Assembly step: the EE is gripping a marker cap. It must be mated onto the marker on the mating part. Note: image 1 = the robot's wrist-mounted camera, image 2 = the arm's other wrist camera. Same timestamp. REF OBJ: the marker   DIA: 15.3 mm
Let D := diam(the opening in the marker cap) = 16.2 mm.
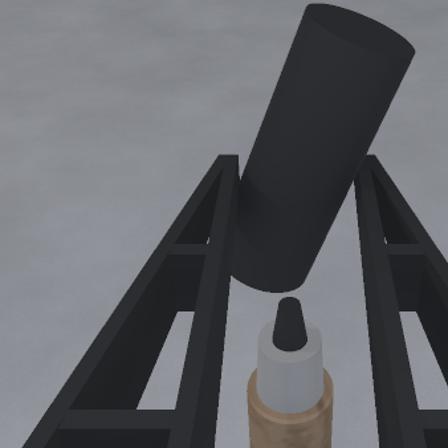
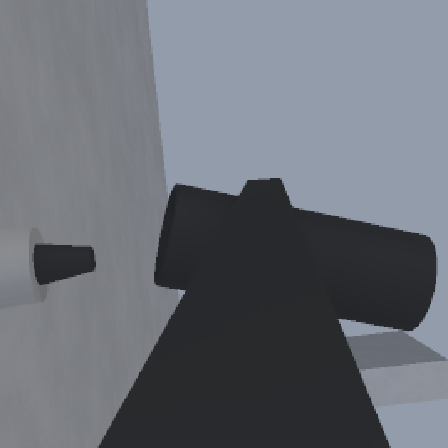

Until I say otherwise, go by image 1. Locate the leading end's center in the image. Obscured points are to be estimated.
[261, 259]
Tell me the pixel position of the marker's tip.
[289, 304]
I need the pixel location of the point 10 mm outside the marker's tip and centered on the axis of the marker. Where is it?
[289, 266]
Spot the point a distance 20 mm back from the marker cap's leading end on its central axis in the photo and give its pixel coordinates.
[298, 175]
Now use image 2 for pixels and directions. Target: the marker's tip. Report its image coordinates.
[92, 258]
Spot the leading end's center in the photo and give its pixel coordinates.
[165, 233]
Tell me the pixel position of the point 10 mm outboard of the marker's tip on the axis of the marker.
[147, 252]
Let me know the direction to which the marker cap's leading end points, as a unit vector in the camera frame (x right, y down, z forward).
[-0.96, -0.20, -0.21]
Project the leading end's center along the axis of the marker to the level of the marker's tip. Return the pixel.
[85, 242]
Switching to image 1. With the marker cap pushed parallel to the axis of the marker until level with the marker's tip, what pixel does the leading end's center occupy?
[263, 314]
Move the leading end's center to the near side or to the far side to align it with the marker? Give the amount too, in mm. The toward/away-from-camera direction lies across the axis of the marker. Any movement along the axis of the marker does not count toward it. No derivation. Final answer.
2.9 mm to the far side
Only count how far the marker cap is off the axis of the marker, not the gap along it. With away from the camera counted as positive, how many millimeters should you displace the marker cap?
2.9 mm
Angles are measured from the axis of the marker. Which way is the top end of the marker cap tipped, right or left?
It's tipped right.
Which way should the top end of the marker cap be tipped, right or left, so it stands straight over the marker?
It should be tipped left.
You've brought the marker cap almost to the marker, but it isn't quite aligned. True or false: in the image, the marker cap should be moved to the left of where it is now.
False
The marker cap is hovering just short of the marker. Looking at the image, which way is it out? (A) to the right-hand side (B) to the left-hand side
B
